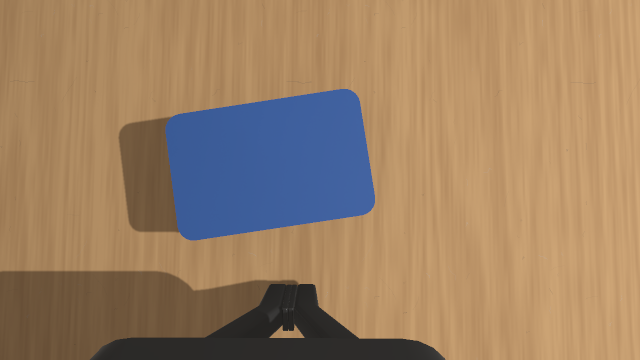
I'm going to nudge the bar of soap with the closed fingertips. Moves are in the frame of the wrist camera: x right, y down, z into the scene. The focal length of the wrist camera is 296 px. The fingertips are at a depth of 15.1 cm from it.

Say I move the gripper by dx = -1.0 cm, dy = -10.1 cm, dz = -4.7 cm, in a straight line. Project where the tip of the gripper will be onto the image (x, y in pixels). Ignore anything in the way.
(252, 59)

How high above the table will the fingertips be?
5.8 cm

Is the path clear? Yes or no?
No
